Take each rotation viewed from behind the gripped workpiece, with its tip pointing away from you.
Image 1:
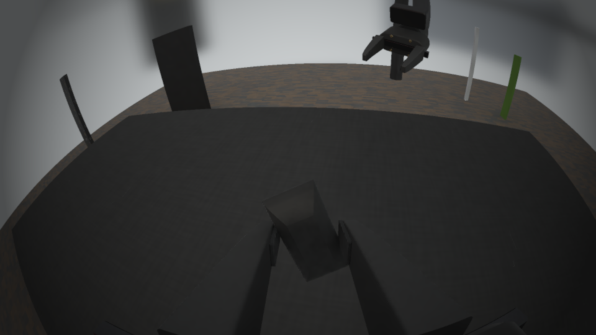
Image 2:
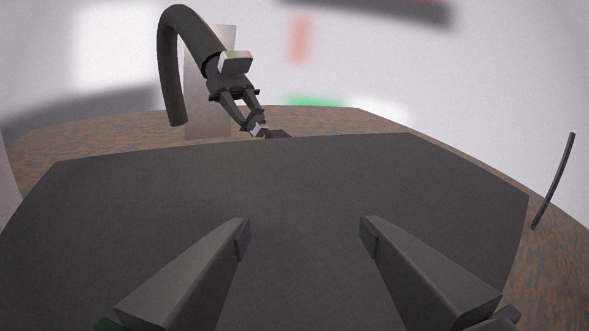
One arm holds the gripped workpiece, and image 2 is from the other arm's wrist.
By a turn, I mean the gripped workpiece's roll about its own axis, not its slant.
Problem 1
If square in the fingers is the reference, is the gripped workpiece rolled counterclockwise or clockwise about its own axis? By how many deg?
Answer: Counterclockwise, 22°
